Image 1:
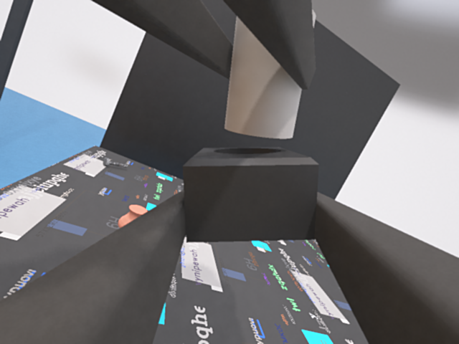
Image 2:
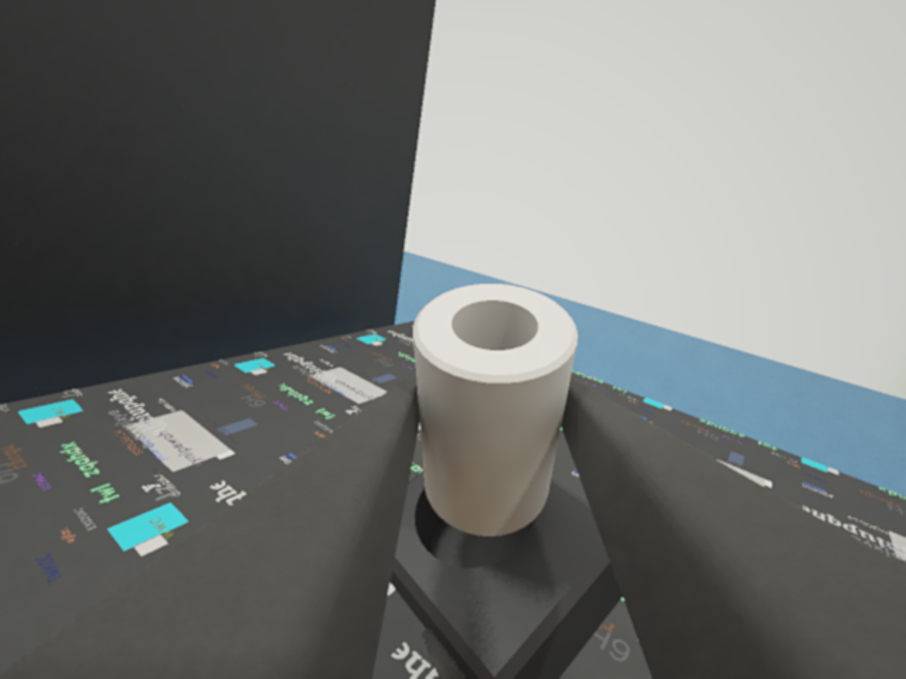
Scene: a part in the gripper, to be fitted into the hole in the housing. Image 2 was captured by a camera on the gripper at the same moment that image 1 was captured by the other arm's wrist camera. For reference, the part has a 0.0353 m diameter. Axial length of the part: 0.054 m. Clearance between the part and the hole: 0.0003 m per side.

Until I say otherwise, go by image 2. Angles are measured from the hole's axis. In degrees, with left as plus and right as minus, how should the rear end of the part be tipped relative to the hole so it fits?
+9.9°
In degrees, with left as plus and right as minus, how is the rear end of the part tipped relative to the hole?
-9.9°
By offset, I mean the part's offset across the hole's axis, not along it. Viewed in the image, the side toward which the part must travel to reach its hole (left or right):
Left
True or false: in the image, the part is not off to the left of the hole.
True
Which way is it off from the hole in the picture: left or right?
Right
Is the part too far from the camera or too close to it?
Too far from the camera, by 1.5 mm.
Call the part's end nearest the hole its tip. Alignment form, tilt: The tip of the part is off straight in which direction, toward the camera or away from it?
The tip is off straight by 2.6° away from the camera.
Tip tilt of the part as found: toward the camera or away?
As found, the tip is tilted 2.6° away from the camera.
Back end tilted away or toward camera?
toward
